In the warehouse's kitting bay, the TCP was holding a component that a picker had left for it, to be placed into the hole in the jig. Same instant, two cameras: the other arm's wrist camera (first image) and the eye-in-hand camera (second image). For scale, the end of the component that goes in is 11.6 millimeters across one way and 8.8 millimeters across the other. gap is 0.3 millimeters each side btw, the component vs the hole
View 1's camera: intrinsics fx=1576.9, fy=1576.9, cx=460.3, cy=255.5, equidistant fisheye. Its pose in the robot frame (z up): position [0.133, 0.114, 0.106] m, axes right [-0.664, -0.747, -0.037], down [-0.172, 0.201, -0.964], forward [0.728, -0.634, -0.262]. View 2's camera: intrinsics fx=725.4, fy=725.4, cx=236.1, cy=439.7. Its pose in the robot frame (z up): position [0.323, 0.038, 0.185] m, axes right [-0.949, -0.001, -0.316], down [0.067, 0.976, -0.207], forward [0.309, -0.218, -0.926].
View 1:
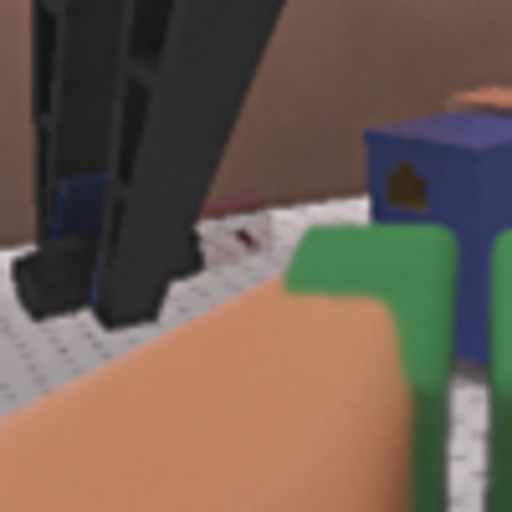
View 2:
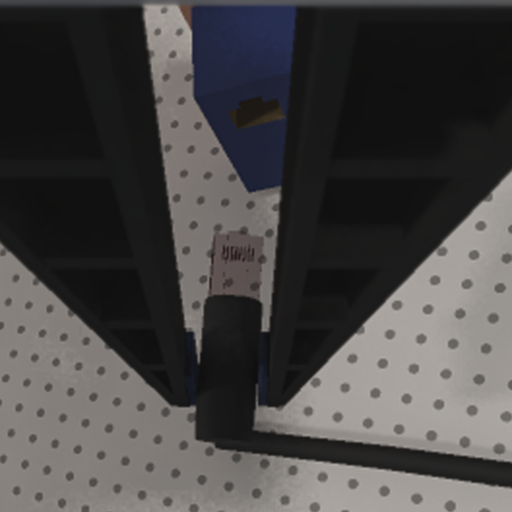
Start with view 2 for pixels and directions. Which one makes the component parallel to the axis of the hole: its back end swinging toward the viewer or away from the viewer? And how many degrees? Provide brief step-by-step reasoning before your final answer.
If it were straight, the component would be seen about 61° from end-on
It's seen about 69° from end-on
Its back end leans 69 - 61 = 8° away from the viewer, so its tip points toward the viewer
Answer: toward, 8°
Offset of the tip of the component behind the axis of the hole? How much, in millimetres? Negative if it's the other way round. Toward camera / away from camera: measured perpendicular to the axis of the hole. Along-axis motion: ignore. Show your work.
View 2: tip at (238, 239), hole at (256, 114)
View 1: tip at (259, 220), hole at (406, 191)
Let g be the gap along the axis, d the offset away from view 2's camera, and s the offset to the right in view 2
s ≈ -5.7 mm
In view 2 it looks 26.4 mm out along the axis: 0.79 g + 0.61 d + 0.01 s = 26.4
In view 1 it looks -1.3 mm across the axis (down is positive): 0.84 d + 0.54 s = -1.3
Solving: g = 31.9 mm, d = 2.1 mm
Answer: 2.1
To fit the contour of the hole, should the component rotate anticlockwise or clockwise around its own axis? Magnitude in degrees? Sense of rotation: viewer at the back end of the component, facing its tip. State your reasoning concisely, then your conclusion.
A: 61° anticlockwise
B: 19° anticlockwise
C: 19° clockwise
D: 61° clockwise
Across its tip, its midline runs from (214, 237) to (263, 241)
Matched to the hole, that would run from (215, 240) to (262, 238)
So it's rolled about 19° clockwise
Answer: B
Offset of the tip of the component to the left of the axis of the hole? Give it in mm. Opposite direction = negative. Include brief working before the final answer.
Tip at (238, 239), hole at (256, 114)
Gap along the axis ≈ 31.7 mm
Pushed straight in, it lands at (233, 121)
Its miss has a component of 23.3 px to the left
Scale that way ≈ 4.12 px/mm
Offset = 23.3 / 4.12 = 5.7 mm
Answer: 5.7
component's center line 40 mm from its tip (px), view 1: (63, 278)
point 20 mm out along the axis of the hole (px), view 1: (328, 210)
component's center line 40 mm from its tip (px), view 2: (225, 408)
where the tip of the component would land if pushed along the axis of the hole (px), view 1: (386, 189)
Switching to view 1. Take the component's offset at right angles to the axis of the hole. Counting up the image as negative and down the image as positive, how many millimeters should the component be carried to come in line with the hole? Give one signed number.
+1.3 mm
